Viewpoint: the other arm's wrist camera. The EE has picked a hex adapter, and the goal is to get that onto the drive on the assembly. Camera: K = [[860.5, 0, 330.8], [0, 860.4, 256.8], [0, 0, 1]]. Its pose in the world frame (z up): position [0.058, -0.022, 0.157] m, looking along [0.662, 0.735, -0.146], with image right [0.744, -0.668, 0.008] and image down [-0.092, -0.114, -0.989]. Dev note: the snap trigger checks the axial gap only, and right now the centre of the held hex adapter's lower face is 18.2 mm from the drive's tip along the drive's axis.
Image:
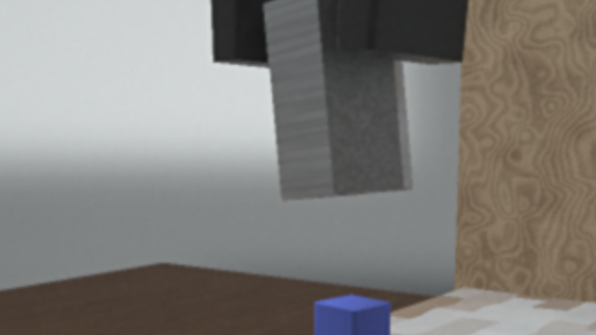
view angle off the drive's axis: 79 degrees
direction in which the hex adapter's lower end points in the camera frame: [0.09, 0.99, 0.06]
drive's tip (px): (352, 302)
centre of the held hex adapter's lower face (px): (348, 195)
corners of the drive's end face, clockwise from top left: (313, 302), (351, 295), (392, 303), (354, 311)
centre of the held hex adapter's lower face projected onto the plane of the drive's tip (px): (347, 301)
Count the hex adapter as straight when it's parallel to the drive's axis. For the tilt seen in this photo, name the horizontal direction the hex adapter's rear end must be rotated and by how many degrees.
Right, 6°
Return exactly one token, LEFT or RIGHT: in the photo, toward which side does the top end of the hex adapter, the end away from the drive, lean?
LEFT
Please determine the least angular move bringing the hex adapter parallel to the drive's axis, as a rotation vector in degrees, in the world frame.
[7, 1, 0]
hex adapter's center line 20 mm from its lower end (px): (338, 74)
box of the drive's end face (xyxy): [313, 295, 392, 311]
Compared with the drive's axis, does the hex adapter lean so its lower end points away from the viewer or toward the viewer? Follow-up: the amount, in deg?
5 degrees toward
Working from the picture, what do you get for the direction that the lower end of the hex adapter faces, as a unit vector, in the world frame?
[0.01, -0.13, -0.99]
